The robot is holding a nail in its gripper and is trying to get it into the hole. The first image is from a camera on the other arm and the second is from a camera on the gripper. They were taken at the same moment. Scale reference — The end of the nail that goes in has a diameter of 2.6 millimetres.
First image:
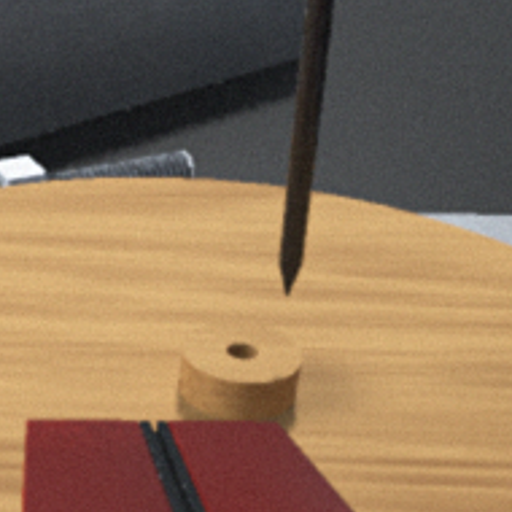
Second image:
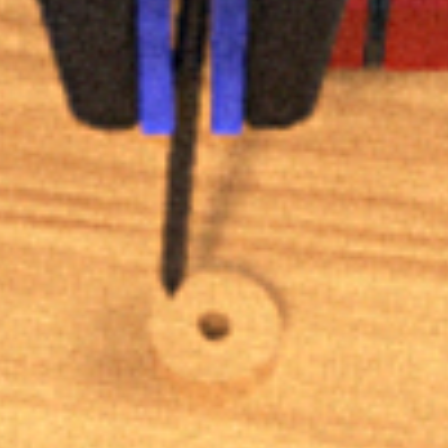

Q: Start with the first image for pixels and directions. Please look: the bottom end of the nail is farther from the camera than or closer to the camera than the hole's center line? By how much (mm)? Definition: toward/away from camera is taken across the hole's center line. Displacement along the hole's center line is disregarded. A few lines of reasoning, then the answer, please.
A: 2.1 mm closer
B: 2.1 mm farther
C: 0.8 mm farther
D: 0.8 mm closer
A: The first image: bottom at [287, 295], hole at [242, 351]
The second image: bottom at [170, 298], hole at [214, 325]
Let g be the gap along the axis, d the offset away from the first image's camera, and s the offset to the right in the first image
s ≈ 3.8 mm
In the first image it looks 6.6 mm out along the axis: 0.86 g + 0.51 d - 0.01 s = 6.6
In the second image it looks 2.6 mm out along the axis: 0.51 g - 0.82 d + 0.26 s = 2.6
Solving: g = 6.5 mm, d = 2.1 mm
Answer: B

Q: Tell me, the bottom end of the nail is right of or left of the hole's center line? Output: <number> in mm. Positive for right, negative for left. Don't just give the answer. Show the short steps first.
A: Bottom at [287, 295], hole at [242, 351]
Gap along the axis ≈ 6.4 mm
Pushed straight in, it lands at [278, 346]
Its miss has a component of 34.9 px right
Scale that way ≈ 9.2 px/mm
Offset = 34.9 / 9.2 = 3.8 mm
Answer: 3.8

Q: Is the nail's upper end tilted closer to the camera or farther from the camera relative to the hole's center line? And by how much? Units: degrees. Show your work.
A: If it were straight, the nail would be seen about 62° from end-on
It's seen about 61° from end-on
Its upper end leans 62 - 61 = 1° closer to the camera, so its bottom points farther from the camera
Answer: Closer, 1 deg
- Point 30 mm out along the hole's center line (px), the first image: [282, 81]
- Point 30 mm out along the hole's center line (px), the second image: [217, 144]
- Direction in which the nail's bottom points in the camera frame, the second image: [-0.03, 0.48, 0.88]
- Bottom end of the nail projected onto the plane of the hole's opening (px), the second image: [171, 332]

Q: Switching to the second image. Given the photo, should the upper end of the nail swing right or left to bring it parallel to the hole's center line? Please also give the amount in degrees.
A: Left, 3 deg

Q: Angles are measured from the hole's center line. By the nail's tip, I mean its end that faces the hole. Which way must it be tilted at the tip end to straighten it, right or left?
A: right
